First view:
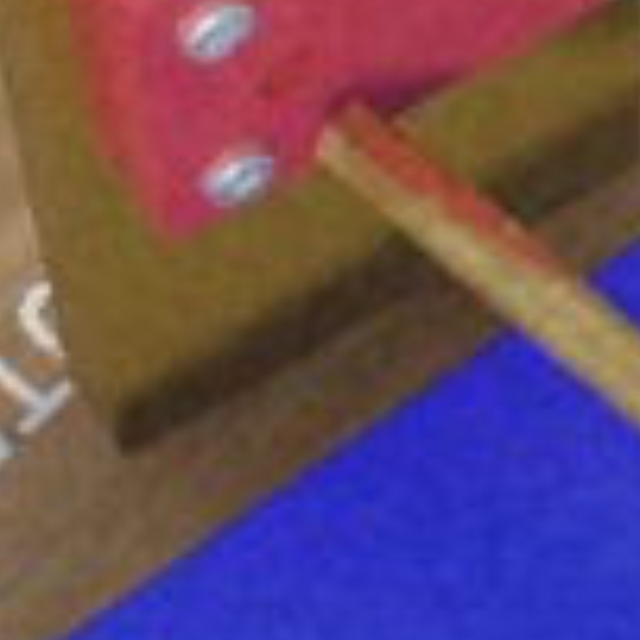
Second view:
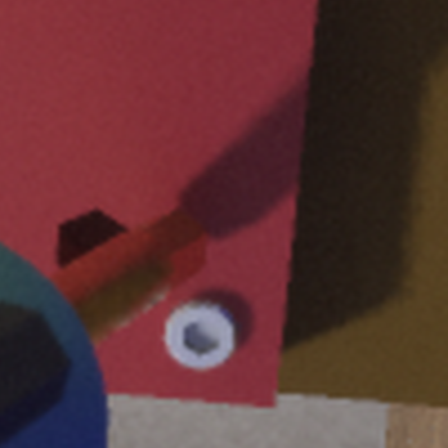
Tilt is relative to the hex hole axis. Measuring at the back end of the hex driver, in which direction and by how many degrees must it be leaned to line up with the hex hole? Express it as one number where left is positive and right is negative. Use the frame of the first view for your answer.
+11.2°
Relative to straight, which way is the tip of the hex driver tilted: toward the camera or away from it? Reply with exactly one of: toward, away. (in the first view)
away
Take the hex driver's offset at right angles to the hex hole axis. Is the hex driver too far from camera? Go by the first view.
Yes
